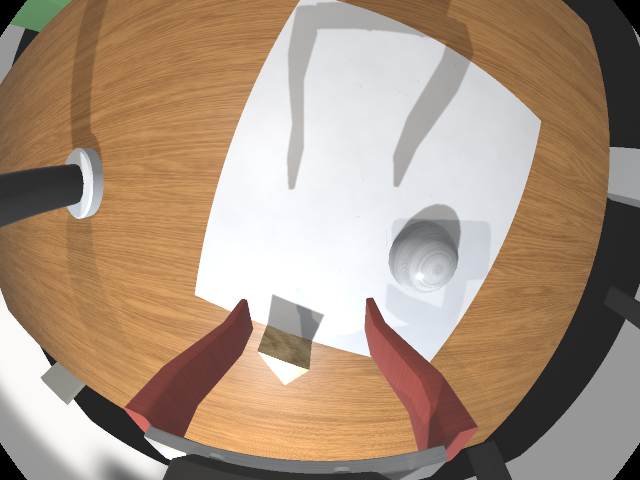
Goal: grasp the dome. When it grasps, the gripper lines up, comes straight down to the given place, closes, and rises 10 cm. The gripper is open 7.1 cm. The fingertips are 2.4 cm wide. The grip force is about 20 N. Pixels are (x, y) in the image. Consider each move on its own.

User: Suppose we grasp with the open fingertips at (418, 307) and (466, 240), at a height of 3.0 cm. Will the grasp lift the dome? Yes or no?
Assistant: No

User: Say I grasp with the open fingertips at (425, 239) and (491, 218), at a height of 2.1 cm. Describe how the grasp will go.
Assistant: A finger hits the dome on the way in.
